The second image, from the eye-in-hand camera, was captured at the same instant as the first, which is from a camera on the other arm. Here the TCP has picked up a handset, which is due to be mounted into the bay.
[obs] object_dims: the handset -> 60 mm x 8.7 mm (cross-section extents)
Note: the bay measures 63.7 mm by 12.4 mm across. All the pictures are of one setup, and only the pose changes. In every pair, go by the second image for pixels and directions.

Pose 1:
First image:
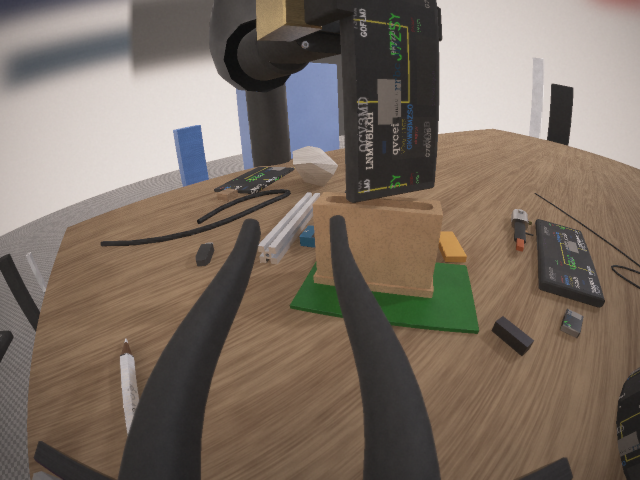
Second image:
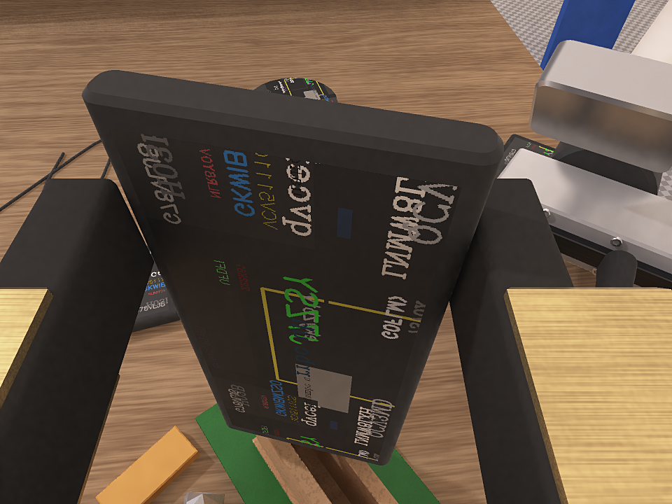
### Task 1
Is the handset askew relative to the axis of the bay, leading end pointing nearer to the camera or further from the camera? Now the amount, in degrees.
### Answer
0°

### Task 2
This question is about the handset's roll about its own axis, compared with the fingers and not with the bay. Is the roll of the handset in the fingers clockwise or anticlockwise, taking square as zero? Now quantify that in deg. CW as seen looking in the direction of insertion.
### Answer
clockwise, 13°
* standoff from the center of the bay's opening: 6.0 mm

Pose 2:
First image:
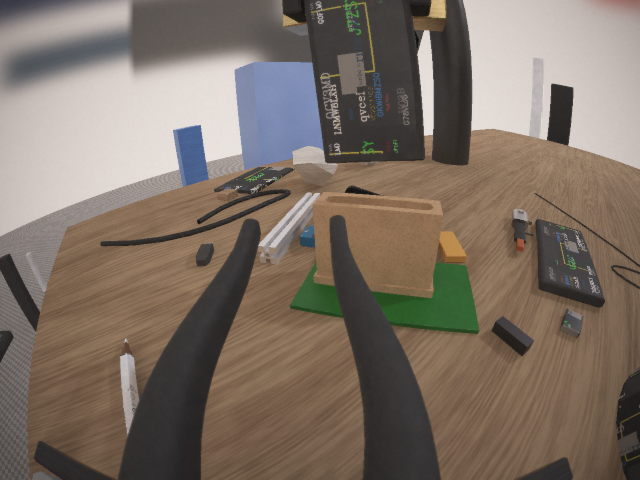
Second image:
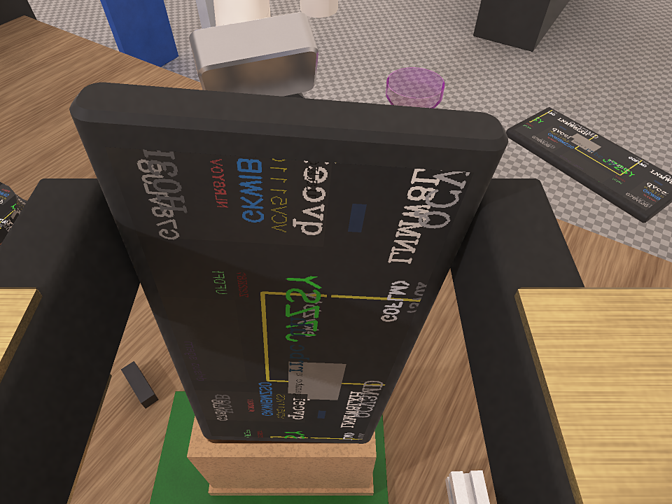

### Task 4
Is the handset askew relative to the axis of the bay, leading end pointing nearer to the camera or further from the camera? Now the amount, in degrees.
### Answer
further, 2°

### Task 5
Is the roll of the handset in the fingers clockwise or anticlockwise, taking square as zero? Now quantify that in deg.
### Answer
0°
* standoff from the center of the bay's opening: 22.8 mm

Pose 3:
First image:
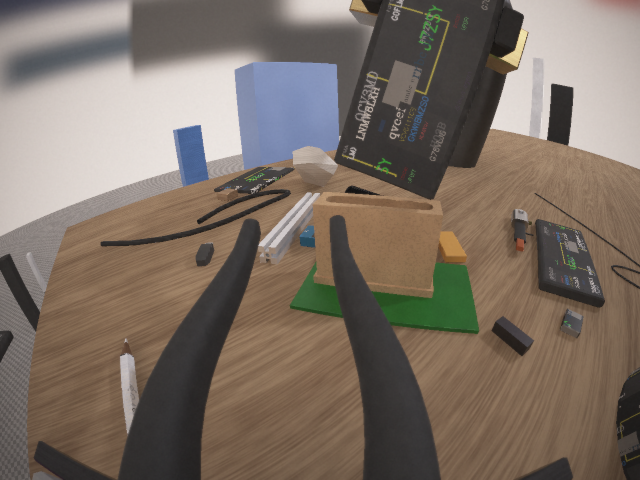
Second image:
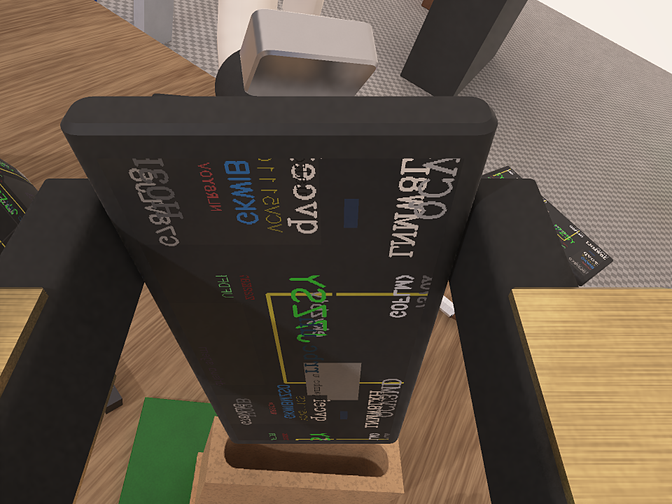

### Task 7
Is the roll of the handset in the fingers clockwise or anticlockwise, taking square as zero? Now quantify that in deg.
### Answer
0°
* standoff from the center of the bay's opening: 14.9 mm

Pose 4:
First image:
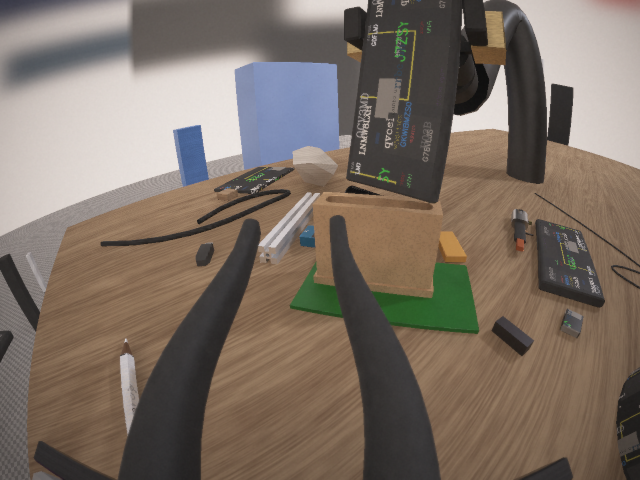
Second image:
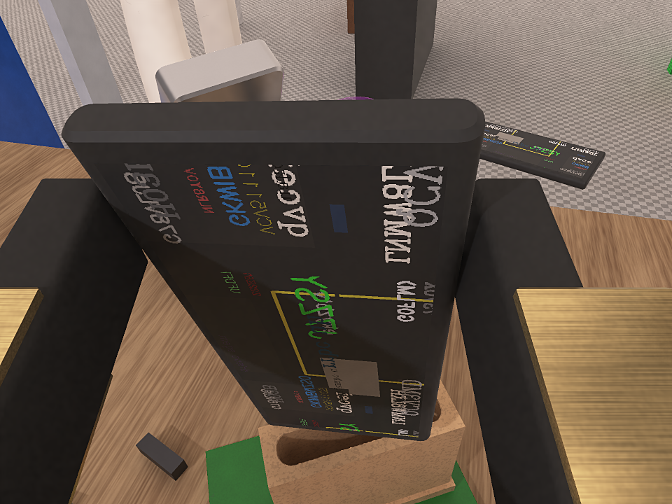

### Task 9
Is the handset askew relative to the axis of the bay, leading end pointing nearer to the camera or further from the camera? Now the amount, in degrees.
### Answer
further, 11°

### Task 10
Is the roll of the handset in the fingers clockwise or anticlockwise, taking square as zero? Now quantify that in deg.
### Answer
clockwise, 8°
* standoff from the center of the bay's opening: 7.7 mm
